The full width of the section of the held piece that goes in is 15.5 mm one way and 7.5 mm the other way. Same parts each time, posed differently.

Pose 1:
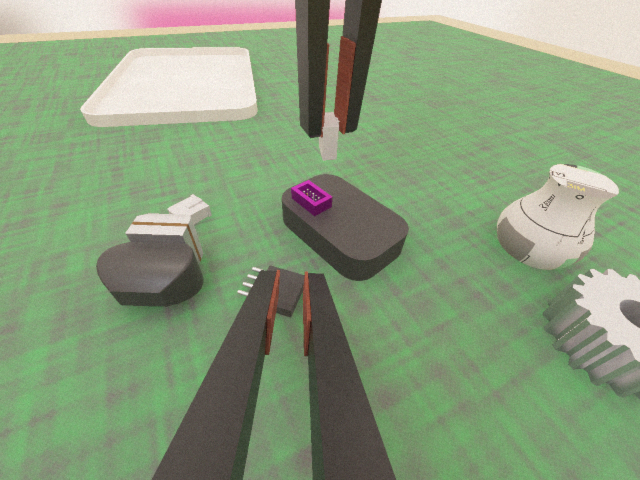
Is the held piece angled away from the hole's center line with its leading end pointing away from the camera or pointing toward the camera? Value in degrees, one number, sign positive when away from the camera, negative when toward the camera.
0
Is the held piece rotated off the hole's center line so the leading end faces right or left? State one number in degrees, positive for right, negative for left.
+2
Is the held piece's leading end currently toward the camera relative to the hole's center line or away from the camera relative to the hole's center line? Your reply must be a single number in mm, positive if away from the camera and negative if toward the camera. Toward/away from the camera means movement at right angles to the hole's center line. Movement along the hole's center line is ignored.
+10.1
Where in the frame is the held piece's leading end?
x=327, y=152

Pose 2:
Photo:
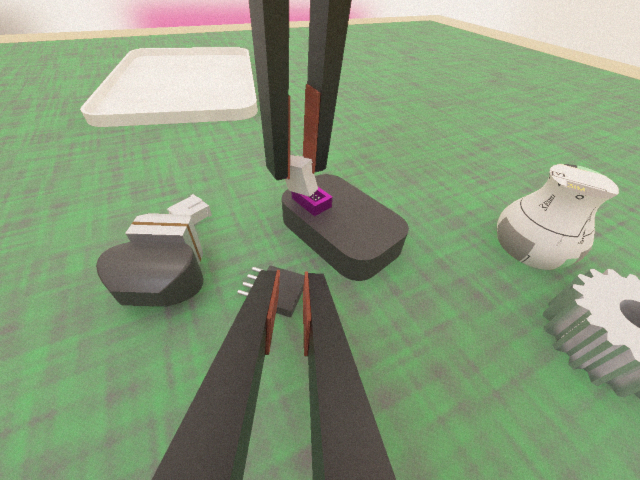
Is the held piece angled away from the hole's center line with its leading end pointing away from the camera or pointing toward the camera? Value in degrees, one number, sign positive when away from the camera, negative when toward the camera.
-1
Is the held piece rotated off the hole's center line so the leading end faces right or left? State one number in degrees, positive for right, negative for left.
+15
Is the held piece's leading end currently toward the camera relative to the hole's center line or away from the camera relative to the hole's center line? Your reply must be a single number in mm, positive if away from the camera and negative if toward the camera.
-2.7
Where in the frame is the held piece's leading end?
x=303, y=189

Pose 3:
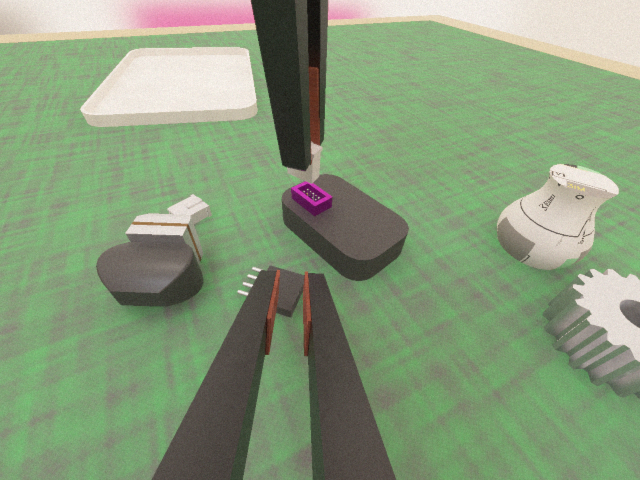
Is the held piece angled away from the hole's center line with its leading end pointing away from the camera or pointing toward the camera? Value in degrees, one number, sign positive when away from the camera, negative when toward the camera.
+5
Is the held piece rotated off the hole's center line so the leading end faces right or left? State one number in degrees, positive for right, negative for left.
-1
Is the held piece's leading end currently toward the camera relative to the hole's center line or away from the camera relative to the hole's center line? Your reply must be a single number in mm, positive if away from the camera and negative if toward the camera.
-0.7
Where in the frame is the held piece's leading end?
x=303, y=175

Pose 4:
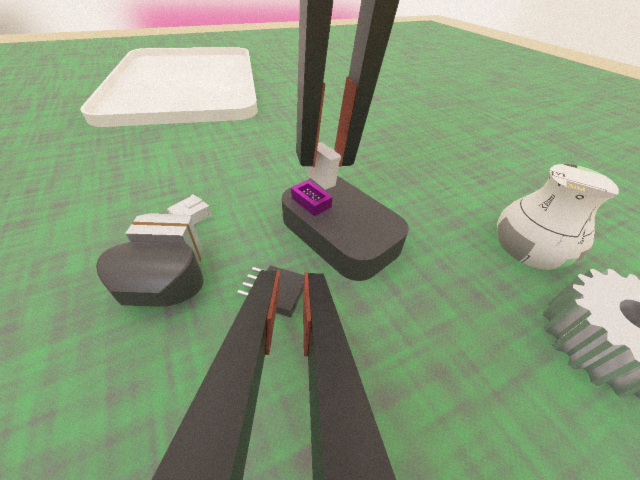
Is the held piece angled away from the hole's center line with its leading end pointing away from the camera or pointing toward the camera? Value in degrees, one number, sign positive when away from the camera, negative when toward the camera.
-2
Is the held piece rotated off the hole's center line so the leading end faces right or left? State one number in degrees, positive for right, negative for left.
-5
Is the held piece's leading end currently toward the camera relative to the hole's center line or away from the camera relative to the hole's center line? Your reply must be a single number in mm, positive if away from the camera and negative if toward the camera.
+2.6
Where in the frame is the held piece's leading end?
x=321, y=181

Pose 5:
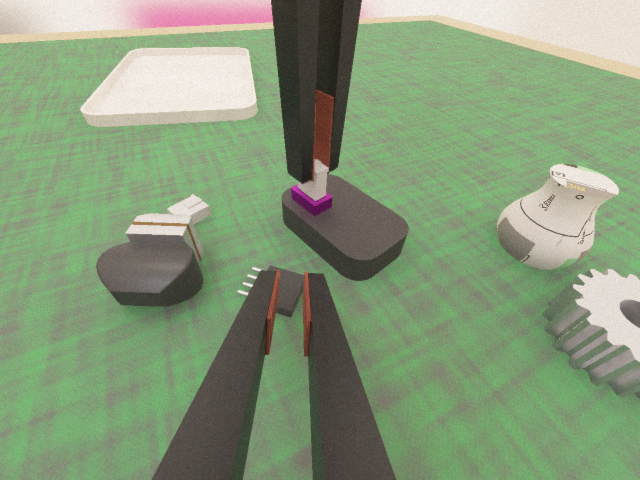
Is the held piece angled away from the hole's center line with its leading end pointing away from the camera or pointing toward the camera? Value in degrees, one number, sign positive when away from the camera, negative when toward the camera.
0
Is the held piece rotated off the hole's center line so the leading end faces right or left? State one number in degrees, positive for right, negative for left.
0
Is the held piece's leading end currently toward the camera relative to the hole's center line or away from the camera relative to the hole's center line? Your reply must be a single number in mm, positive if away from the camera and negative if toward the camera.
0.0
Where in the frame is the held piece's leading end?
x=311, y=192

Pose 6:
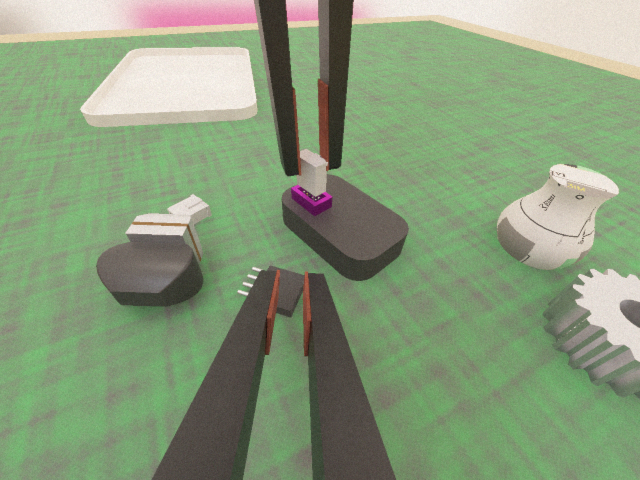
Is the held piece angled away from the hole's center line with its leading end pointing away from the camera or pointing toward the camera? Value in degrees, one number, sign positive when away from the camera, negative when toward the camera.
0
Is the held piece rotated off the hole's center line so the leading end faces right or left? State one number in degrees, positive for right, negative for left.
+2
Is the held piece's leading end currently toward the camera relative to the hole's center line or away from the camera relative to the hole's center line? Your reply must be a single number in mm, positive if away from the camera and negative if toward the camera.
-3.5
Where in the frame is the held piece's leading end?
x=311, y=187

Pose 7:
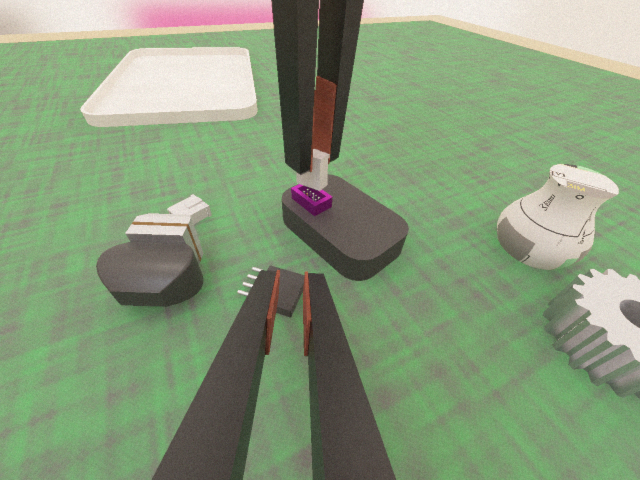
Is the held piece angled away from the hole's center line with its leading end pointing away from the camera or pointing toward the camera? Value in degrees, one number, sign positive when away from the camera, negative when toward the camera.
-6
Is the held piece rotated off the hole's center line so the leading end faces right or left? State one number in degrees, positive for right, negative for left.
+2
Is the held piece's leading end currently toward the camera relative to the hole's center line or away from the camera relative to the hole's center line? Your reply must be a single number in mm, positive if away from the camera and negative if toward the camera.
0.0
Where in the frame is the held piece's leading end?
x=312, y=184

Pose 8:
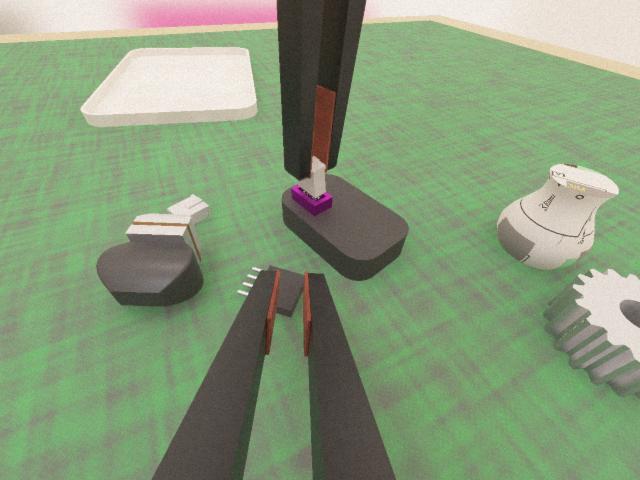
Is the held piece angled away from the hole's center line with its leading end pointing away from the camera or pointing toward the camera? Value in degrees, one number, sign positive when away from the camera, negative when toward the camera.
+6
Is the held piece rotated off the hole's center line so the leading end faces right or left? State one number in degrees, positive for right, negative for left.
+6
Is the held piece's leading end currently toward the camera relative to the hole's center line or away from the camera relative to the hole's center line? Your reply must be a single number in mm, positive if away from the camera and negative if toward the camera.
0.0
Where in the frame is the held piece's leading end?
x=311, y=188
